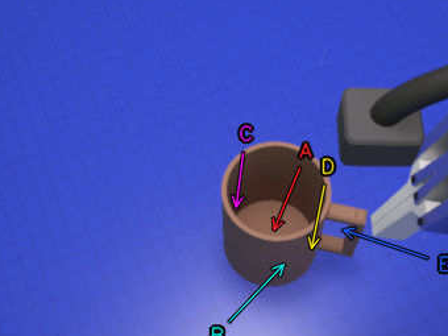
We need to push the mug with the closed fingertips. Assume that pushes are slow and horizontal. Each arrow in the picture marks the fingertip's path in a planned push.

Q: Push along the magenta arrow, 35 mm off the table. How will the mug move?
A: It slides, and turns counterclockwise by about 15° (seen from above).
